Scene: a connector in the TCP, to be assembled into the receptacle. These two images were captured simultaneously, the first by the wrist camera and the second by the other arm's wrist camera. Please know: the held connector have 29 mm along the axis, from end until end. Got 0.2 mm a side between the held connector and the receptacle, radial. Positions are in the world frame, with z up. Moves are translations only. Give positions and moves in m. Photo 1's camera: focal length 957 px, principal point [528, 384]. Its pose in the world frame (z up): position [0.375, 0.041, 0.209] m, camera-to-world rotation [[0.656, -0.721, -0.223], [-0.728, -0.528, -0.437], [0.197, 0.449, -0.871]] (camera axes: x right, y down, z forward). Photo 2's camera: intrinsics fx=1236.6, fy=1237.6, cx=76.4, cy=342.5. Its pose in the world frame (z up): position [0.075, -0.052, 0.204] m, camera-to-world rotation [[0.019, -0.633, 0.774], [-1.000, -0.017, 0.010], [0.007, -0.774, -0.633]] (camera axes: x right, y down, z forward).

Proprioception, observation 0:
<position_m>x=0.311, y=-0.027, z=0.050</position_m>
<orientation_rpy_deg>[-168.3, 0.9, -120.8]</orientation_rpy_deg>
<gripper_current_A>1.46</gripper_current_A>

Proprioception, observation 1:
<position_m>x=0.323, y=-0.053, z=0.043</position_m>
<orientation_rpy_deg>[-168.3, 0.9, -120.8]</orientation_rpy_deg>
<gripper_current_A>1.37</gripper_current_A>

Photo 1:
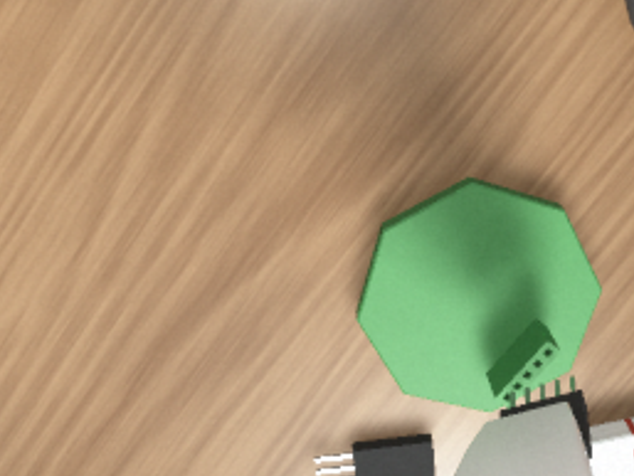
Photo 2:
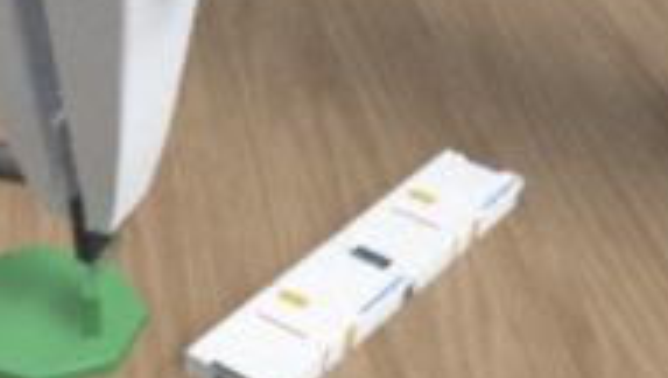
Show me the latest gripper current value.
1.37 A

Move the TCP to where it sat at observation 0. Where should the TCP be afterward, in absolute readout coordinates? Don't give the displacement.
x=0.311, y=-0.027, z=0.050
